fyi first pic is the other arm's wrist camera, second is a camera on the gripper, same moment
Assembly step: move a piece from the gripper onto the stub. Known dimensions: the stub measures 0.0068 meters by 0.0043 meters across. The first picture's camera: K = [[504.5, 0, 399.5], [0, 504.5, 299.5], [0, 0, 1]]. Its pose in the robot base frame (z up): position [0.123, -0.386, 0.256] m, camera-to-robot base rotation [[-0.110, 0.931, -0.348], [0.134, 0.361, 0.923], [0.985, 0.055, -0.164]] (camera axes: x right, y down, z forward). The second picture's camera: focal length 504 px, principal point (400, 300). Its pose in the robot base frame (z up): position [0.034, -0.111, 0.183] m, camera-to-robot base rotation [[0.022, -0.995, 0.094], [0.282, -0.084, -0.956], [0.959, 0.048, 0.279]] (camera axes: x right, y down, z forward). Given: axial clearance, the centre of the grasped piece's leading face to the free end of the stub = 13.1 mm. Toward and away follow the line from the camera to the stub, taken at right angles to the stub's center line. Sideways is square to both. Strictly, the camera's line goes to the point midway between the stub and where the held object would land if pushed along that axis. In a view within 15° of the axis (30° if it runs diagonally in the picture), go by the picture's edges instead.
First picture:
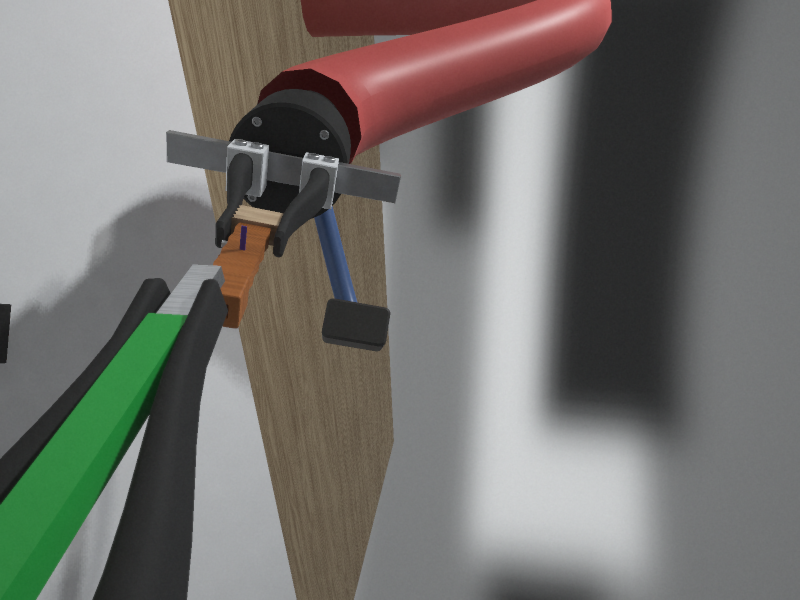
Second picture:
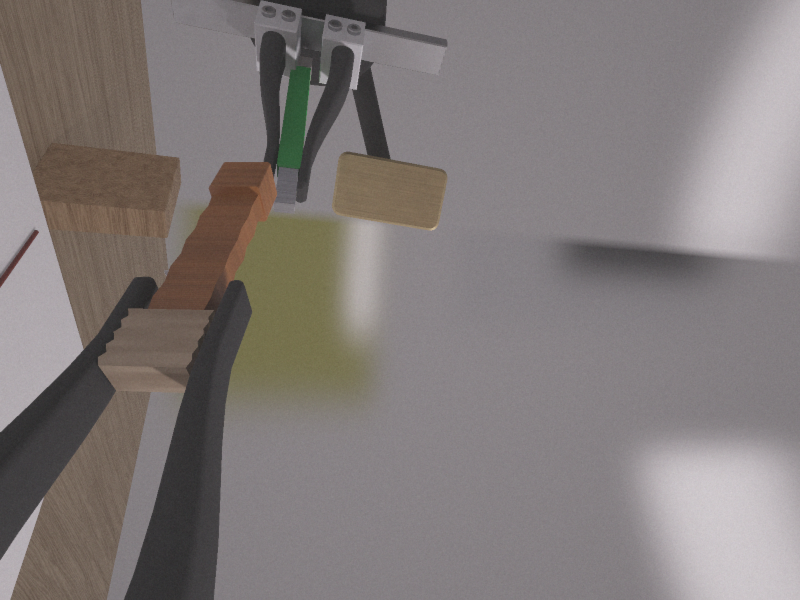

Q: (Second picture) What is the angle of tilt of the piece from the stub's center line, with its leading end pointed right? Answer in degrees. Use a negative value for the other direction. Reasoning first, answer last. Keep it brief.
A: Leading end at (251, 178)
50 mm back along its center line: (190, 299)
If it were straight, that would be at (224, 321)
The difference has a component of 35.5 px left
At about 4.76 px/mm, that's 35.5 / 4.76 = 7.5 mm
Its tail end leans asin(7.5 / 50) = 9° that way, so its leading end points right
Answer: 9
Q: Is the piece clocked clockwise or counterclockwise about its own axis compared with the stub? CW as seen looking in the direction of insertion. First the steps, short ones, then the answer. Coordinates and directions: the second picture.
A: Across its leading end, its midline runs from (228, 178) to (274, 179)
Matched to the stub, that would run from (227, 174) to (274, 183)
So it's rolled about 13° counterclockwise
Answer: counterclockwise
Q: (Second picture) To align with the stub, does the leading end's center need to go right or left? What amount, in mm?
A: 11.2 mm right
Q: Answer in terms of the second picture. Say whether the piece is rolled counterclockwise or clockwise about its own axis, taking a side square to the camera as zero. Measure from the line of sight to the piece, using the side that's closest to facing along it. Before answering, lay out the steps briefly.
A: Across its leading end, its midline runs from (228, 178) to (274, 179)
Square to the camera, that would run from (228, 166) to (272, 190)
So it's rolled about 35° counterclockwise
Answer: counterclockwise
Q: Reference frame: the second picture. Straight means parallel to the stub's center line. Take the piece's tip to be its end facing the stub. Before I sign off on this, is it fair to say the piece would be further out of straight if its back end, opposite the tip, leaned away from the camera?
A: No
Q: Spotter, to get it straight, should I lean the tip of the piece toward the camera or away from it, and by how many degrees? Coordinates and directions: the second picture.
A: Toward the camera, 6°
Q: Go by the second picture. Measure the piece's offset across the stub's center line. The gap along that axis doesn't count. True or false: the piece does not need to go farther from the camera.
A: False
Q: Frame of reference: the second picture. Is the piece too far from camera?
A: No
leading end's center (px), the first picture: (214, 309)
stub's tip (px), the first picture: (209, 272)
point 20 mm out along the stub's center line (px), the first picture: (238, 230)
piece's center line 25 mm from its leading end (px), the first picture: (235, 270)
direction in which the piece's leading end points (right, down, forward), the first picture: [0.05, 0.50, -0.86]
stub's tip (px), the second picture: (284, 208)
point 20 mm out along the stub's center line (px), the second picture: (279, 251)
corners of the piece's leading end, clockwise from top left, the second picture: (222, 161), (270, 161), (277, 195), (233, 195)
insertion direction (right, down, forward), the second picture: [-0.05, -0.80, 0.60]
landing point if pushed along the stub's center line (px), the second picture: (256, 150)
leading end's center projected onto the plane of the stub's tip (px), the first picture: (196, 340)
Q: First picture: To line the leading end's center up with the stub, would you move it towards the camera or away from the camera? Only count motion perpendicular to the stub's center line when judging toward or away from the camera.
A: towards
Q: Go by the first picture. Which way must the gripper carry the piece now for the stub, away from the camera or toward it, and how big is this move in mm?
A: Toward the camera, 23.0 mm.
